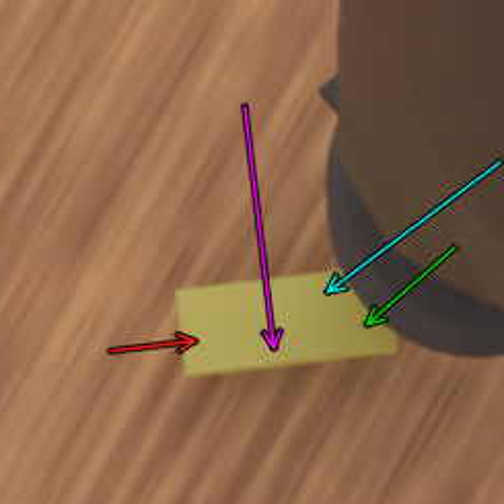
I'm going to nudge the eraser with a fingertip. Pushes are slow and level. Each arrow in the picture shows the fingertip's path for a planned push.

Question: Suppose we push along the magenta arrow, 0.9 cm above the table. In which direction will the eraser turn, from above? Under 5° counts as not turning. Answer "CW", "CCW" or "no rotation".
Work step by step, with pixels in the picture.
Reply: The push goes from (244, 106) to (273, 348).
In the picture, it goes mostly down.
The center of mass is at (287, 321).
The push's line passes left of the center of mass.
Pushing down, left of the center of mass, turns it counterclockwise.
Answer: CCW
